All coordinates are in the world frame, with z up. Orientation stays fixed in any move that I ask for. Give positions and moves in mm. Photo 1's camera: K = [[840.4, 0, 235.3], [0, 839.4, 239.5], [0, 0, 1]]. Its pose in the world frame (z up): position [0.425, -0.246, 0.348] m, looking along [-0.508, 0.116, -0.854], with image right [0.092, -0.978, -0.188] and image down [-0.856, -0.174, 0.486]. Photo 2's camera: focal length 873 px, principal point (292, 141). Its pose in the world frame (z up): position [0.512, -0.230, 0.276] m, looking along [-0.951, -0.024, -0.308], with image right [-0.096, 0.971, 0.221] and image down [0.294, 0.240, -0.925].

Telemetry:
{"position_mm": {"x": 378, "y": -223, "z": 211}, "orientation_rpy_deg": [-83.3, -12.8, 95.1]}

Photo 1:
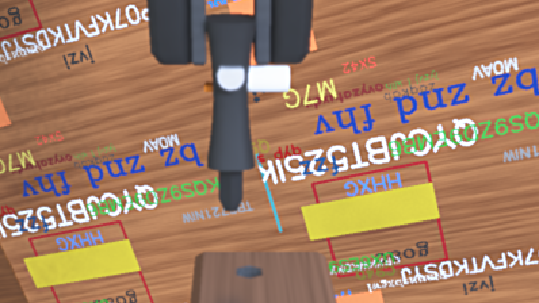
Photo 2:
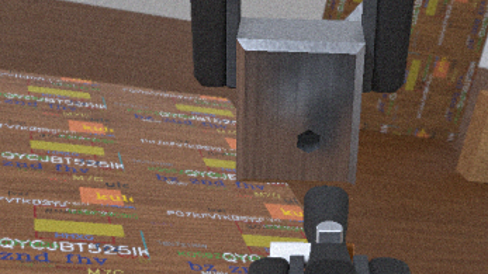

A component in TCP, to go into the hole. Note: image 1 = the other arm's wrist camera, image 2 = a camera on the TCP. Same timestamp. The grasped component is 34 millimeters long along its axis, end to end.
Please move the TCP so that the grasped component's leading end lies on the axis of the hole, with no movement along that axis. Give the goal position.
{"x": 379, "y": -227, "z": 216}
